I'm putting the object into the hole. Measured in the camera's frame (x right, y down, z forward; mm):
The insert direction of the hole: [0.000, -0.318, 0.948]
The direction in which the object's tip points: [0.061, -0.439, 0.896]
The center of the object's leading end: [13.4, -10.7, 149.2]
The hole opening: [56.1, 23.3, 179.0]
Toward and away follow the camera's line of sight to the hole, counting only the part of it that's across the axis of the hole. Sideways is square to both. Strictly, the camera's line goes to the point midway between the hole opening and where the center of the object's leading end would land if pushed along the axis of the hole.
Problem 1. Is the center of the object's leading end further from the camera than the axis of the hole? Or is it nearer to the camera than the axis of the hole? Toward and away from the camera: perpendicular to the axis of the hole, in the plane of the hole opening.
Nearer

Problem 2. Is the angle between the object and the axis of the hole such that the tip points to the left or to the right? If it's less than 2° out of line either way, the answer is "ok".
Right

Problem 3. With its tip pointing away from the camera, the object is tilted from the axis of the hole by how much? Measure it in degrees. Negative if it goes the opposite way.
-5

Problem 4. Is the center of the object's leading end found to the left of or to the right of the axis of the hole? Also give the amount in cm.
1.5 cm left
